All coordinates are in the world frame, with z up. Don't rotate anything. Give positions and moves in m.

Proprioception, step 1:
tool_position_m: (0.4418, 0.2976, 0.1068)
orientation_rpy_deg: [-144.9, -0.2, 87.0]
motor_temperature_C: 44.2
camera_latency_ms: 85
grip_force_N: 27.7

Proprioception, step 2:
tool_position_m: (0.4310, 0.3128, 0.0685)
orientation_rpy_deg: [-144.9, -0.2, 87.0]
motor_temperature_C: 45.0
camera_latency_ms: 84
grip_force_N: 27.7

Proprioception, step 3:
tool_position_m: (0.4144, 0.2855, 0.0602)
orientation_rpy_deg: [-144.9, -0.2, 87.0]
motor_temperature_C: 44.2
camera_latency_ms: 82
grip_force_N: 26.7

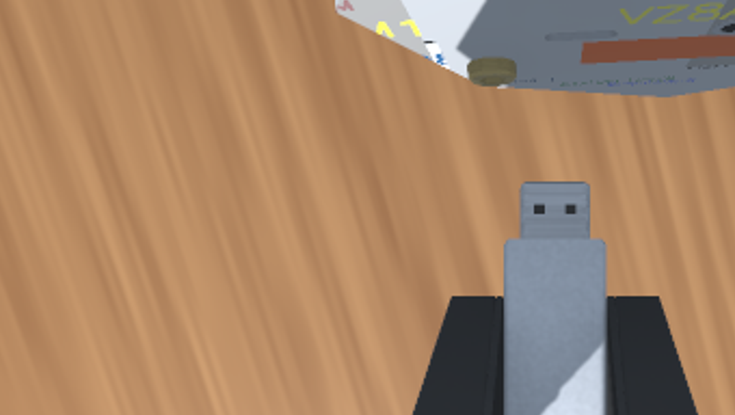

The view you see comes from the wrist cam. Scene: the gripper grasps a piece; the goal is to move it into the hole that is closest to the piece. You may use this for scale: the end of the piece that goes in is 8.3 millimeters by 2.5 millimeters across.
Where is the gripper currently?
(0.4144, 0.2855, 0.0602)
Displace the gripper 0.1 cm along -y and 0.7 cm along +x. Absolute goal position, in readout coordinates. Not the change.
(0.4214, 0.2845, 0.0602)
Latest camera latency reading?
82 ms
